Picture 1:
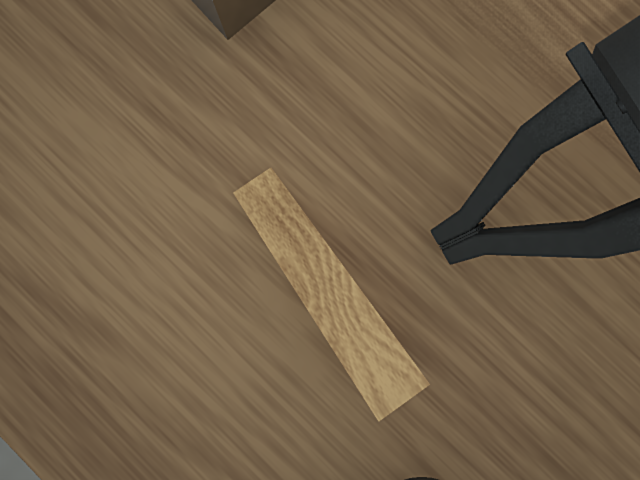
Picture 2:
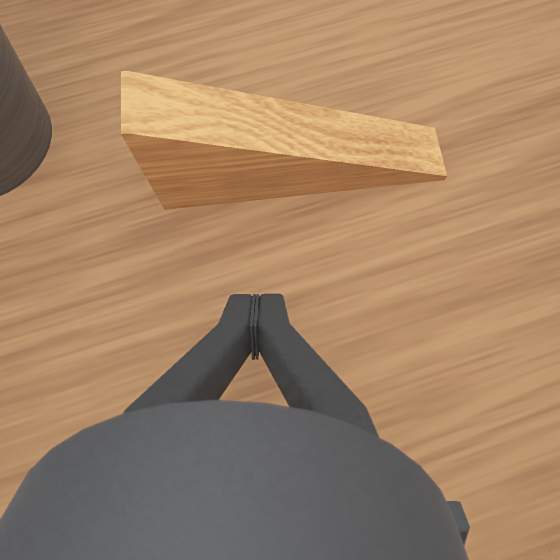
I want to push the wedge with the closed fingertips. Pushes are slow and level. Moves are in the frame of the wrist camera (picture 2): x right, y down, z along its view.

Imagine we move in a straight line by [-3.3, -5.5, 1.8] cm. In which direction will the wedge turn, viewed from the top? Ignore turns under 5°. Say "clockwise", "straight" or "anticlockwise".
clockwise

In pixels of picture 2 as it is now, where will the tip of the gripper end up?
[174, 166]

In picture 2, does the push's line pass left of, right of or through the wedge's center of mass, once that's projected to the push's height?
Left of it
